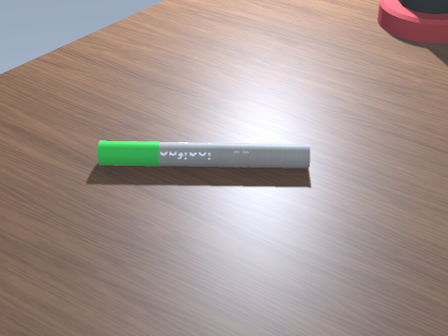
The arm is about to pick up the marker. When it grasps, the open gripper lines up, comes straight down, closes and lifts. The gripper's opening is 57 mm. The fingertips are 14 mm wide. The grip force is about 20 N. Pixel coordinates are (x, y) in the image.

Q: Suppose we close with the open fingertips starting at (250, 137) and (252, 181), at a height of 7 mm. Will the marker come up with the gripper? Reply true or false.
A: true
